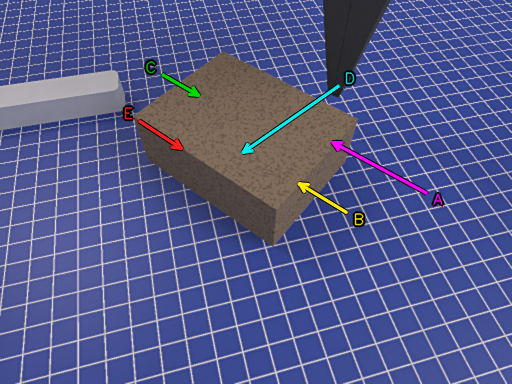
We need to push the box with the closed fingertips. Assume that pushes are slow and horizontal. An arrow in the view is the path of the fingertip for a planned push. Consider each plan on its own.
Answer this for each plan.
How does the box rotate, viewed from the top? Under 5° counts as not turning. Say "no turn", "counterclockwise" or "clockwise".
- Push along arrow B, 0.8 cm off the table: no turn
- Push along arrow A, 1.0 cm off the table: counterclockwise
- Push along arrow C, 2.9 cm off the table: no turn
